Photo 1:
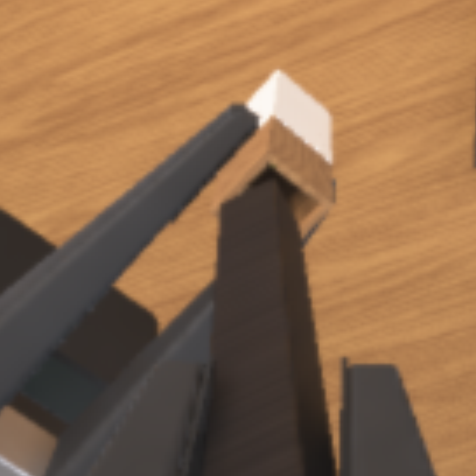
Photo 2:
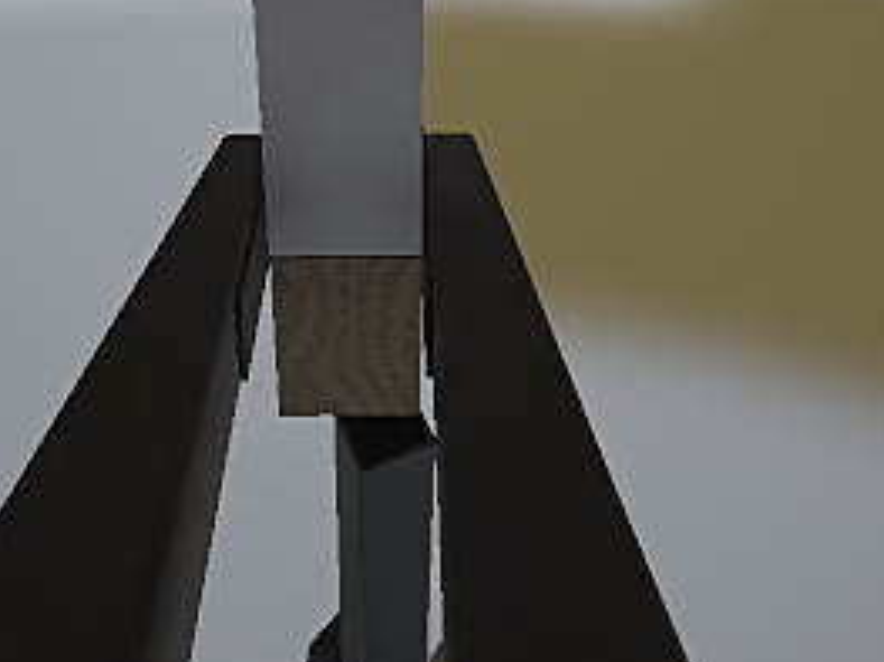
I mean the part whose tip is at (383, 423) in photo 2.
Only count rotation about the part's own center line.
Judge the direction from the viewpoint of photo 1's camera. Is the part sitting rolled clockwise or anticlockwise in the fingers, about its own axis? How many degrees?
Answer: anticlockwise, 27°
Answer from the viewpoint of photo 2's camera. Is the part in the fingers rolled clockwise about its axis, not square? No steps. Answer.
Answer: yes
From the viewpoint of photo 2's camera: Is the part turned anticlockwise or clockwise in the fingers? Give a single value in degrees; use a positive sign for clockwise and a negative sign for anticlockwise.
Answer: +27
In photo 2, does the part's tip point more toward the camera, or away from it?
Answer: toward
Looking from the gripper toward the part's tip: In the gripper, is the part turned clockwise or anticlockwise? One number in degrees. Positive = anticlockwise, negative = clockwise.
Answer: +27
